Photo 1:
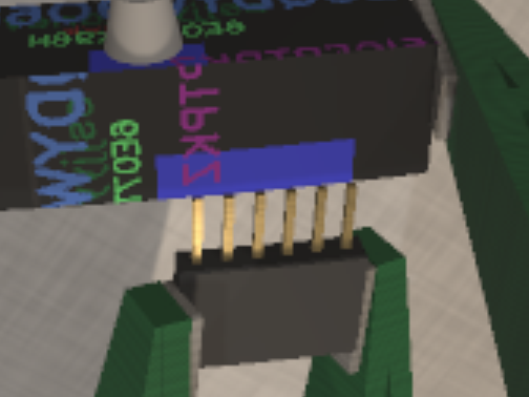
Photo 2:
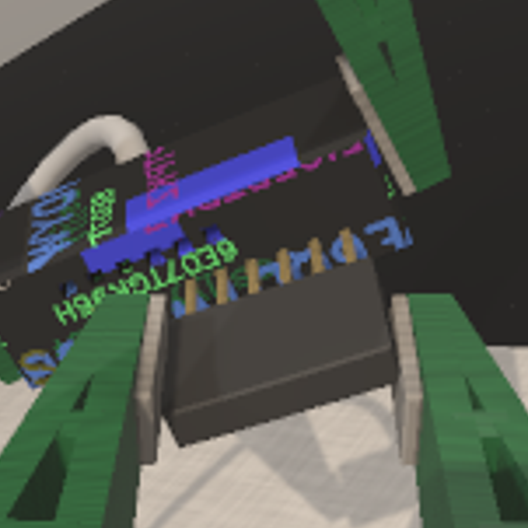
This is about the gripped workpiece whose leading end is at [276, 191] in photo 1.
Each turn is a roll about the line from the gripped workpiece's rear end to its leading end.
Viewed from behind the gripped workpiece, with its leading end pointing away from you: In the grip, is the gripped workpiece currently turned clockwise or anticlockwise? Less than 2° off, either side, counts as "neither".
anticlockwise
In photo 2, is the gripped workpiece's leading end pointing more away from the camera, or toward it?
away
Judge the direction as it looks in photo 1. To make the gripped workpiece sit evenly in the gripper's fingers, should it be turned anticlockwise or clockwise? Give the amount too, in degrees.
anticlockwise, 19°
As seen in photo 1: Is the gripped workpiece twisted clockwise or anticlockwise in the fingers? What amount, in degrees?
clockwise, 19°
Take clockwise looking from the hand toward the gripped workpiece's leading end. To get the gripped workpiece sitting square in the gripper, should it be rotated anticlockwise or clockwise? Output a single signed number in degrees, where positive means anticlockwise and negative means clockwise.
-19
